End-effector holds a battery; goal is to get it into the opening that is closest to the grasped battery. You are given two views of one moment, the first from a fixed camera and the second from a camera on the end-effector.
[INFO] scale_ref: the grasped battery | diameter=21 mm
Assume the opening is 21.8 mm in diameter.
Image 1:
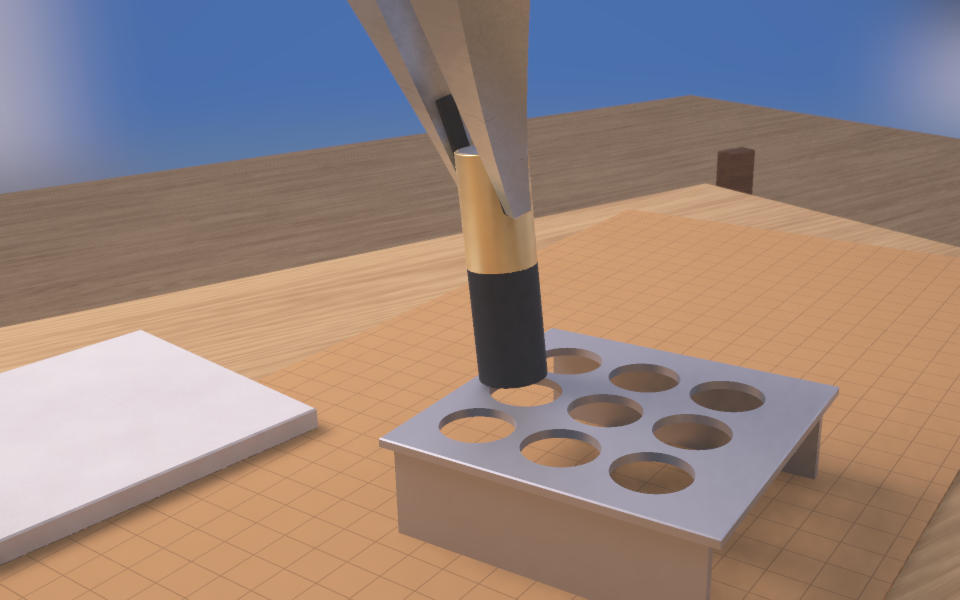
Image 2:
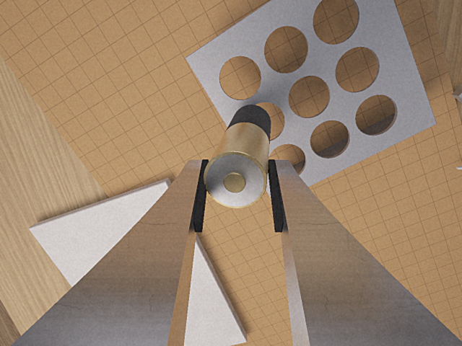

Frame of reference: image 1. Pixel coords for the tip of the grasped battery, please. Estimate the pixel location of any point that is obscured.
x=513, y=376

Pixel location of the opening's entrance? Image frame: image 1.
x=525, y=390

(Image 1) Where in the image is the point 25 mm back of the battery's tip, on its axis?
x=505, y=298

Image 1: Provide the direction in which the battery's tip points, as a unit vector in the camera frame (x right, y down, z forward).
[0.10, 0.95, 0.29]

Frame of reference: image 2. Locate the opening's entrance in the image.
x=264, y=122

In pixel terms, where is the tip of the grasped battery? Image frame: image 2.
x=251, y=124

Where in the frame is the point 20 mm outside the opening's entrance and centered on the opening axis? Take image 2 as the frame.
x=266, y=131

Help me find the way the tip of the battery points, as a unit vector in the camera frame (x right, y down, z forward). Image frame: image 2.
[0.12, -0.43, 0.89]

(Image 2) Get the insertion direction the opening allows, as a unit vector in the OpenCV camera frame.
[0.04, -0.39, 0.92]

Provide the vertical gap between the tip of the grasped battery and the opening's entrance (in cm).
0.19

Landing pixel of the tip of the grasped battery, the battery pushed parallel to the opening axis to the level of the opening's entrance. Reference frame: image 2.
x=251, y=123

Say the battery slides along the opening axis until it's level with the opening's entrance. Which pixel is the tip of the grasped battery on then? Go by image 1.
x=513, y=382

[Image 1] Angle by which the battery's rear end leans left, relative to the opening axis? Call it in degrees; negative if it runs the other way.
4.6

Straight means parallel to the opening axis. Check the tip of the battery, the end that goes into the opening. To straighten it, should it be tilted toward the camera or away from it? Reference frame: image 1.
Away from it

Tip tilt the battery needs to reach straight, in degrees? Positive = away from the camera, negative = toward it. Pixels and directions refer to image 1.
+2.7°

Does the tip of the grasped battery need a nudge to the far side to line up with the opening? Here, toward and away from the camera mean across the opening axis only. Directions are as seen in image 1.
No

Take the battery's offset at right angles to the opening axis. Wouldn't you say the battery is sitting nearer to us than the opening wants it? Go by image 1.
No
